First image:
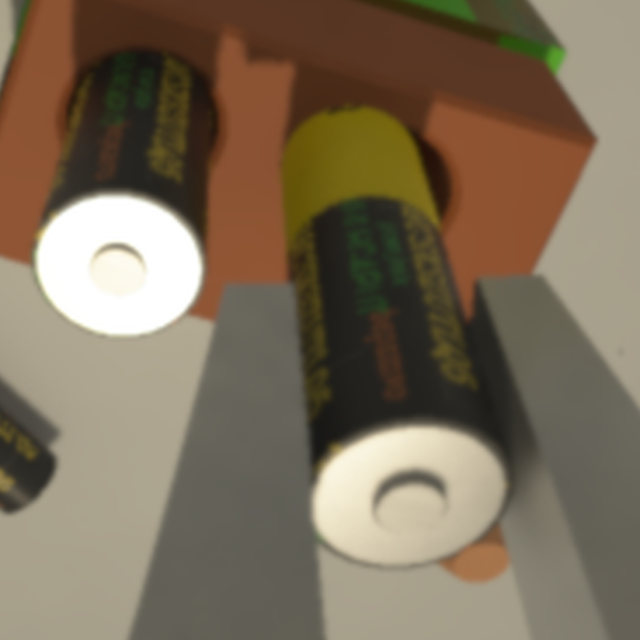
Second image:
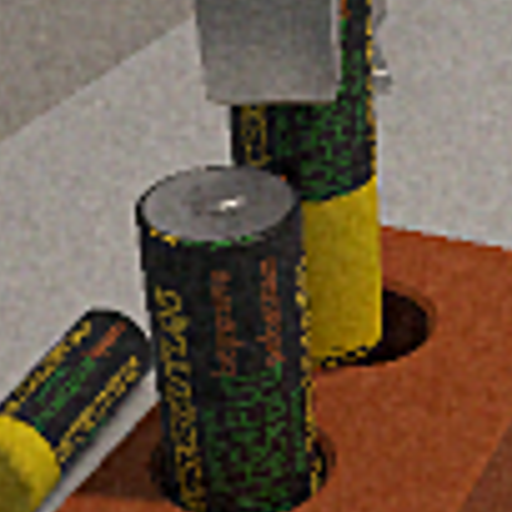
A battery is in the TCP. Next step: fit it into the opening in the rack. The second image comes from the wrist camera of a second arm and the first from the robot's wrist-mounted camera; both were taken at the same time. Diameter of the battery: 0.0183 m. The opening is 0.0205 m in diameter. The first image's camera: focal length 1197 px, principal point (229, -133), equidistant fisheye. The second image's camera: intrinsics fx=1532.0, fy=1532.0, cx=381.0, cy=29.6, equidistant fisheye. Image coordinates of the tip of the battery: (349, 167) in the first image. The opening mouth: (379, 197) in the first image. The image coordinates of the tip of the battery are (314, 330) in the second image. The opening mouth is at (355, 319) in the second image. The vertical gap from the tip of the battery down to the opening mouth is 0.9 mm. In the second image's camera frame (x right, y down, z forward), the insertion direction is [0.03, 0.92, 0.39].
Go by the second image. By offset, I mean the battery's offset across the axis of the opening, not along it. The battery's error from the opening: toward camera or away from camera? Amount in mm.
Toward camera, 3.7 mm.
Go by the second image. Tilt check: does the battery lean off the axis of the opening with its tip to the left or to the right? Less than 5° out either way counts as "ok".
ok
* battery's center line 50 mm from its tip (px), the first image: (390, 396)
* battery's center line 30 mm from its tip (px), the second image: (302, 133)
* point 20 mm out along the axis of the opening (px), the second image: (350, 192)
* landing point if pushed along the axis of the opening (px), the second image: (314, 336)
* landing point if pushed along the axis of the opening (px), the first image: (348, 164)
